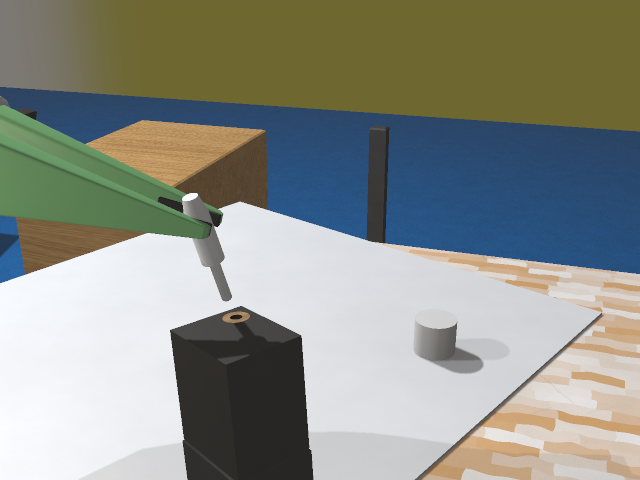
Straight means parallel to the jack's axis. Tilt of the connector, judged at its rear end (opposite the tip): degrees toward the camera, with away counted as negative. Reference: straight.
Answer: 12°

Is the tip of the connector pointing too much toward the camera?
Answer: No

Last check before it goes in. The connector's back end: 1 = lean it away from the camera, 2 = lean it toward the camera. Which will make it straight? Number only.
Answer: 1

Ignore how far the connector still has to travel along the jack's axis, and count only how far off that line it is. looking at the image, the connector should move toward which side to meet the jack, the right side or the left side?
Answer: the right side

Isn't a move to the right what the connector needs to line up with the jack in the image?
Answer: Yes

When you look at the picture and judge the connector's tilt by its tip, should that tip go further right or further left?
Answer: The tip should go further left.

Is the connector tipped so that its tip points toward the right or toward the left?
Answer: Its tip points toward the right.

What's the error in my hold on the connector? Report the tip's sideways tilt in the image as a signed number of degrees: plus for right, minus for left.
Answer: 12°
